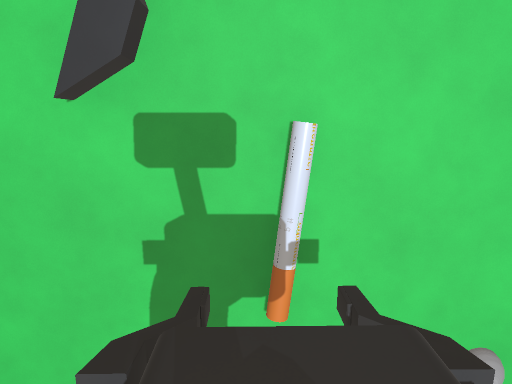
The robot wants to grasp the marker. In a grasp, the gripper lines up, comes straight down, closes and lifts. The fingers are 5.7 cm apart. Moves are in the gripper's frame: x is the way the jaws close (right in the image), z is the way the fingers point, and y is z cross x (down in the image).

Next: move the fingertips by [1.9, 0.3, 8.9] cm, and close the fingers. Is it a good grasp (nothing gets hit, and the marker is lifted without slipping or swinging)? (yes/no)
yes

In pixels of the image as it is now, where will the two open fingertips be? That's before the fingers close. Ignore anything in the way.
[251, 236] and [331, 236]

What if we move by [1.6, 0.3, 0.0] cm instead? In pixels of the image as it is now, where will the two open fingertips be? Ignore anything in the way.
[245, 303] and [371, 302]

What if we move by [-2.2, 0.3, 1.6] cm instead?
[170, 287] and [285, 286]

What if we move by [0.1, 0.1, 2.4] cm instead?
[217, 276] and [327, 275]

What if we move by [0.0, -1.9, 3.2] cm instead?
[216, 234] and [323, 233]
